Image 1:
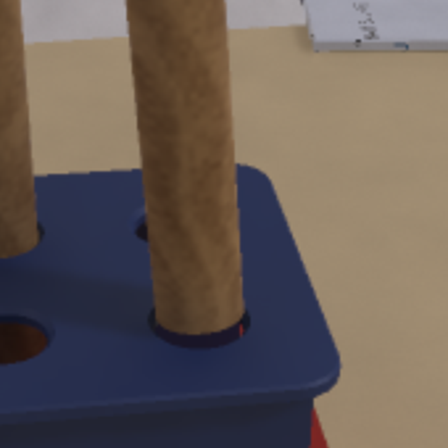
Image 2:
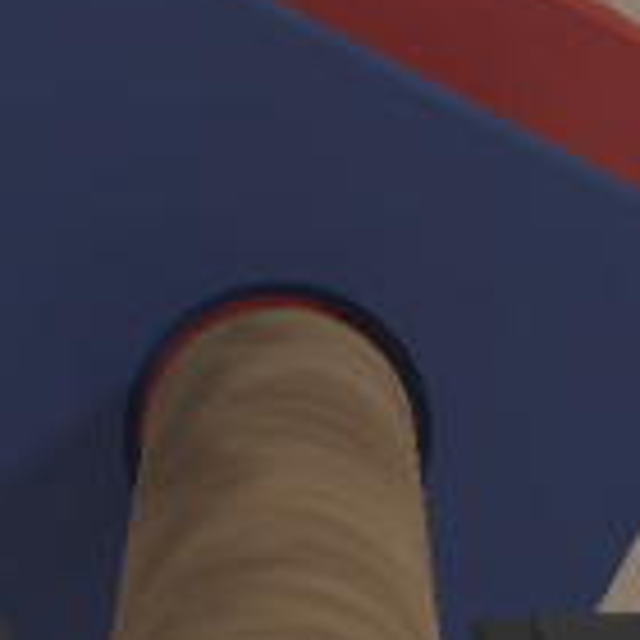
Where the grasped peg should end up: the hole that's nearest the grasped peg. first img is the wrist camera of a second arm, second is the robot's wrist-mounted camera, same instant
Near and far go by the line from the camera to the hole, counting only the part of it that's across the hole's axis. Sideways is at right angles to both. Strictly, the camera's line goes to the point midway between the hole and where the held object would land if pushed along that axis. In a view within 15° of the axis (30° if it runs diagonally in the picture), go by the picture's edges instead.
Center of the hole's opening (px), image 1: (199, 319)
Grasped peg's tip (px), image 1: (199, 312)
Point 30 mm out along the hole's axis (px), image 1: (201, 70)
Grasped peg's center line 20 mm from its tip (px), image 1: (186, 145)
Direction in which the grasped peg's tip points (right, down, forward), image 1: [0.07, 0.85, 0.53]
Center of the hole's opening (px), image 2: (277, 435)
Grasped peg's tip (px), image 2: (280, 440)
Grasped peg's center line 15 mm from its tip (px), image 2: (278, 551)
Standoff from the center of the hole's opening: 1.0 mm
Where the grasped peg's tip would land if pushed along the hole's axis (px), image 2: (277, 433)
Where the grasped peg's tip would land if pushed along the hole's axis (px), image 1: (199, 319)

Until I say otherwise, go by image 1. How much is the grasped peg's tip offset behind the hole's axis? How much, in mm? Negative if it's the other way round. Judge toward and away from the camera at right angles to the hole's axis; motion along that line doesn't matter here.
0.0

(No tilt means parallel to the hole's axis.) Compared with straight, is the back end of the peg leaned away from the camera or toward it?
Away from the camera

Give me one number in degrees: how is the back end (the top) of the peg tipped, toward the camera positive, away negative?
-5°

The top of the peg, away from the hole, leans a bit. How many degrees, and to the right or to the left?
4° to the left

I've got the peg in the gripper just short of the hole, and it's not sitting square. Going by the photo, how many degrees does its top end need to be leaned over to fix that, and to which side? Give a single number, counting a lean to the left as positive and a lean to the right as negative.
-4°
